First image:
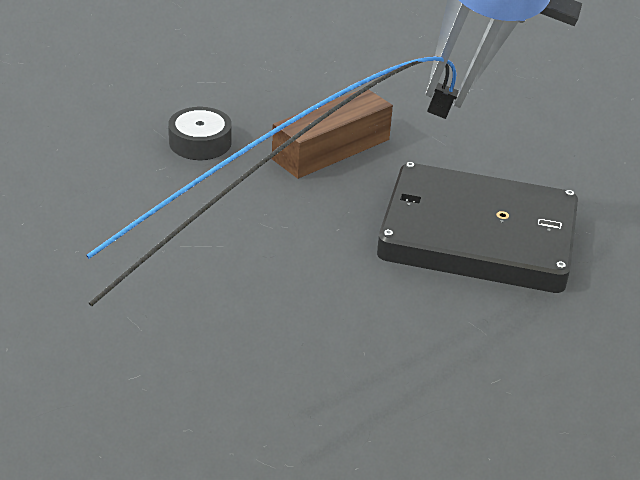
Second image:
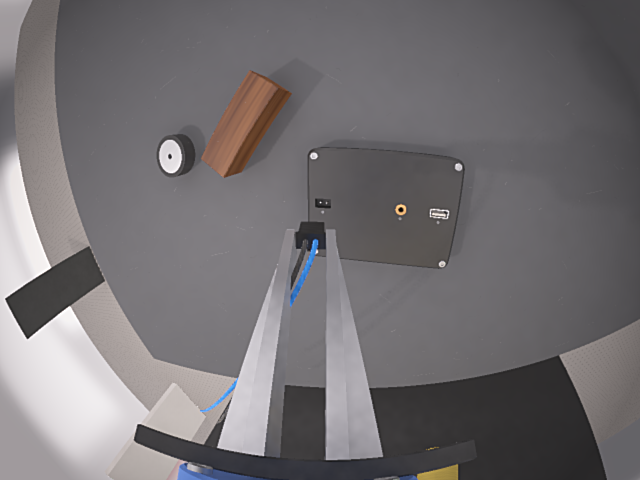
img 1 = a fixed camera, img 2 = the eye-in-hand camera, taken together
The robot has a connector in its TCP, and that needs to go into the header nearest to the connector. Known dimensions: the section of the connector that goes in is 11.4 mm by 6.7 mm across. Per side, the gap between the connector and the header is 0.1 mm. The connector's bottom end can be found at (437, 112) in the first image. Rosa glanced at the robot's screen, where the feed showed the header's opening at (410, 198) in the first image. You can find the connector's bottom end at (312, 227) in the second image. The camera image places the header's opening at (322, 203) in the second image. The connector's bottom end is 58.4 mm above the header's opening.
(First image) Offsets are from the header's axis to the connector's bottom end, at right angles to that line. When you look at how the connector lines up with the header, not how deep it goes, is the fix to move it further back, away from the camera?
No
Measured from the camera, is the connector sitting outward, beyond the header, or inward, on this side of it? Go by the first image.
Outward
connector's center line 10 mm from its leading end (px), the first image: (443, 98)
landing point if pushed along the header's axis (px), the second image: (334, 199)
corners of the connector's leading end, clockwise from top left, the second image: (300, 221), (324, 221), (324, 234), (300, 234)
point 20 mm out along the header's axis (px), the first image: (414, 170)
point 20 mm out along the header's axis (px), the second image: (315, 211)
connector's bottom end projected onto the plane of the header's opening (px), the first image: (426, 197)
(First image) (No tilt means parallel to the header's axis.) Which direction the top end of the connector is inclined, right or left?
It is inclined to the right.
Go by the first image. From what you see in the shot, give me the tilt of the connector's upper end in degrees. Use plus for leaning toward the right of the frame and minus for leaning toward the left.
13°
